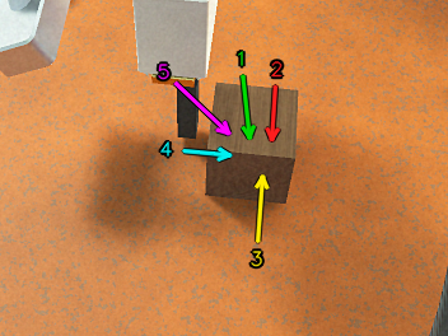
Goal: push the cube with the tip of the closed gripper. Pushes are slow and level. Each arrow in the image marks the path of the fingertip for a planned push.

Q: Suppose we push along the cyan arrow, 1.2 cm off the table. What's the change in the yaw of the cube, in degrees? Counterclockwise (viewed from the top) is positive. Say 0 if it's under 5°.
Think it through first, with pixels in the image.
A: The push goes from (184, 150) to (229, 155).
In the image, it goes mostly right.
The center of mass is at (251, 143). Projected to the push's height, it's at (249, 156).
The push's line passes through the center of mass.
Pushing right, through the center of mass, slides it with almost no turn.
Answer: 0
